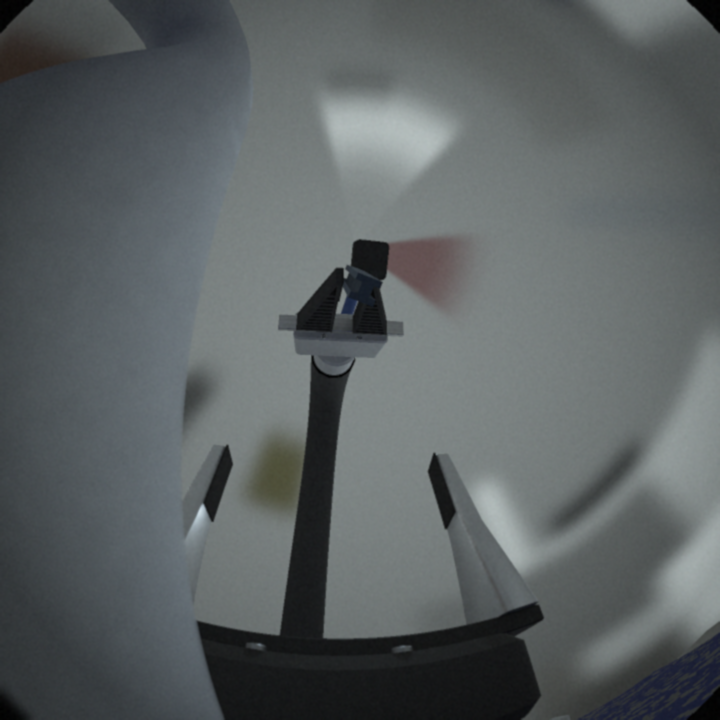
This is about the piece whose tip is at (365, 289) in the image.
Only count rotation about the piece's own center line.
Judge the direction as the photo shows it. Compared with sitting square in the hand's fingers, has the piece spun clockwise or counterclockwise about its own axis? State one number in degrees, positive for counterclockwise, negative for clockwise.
-16

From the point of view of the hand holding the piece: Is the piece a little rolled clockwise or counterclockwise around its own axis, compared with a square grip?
counterclockwise

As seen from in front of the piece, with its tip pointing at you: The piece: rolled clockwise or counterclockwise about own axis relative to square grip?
clockwise
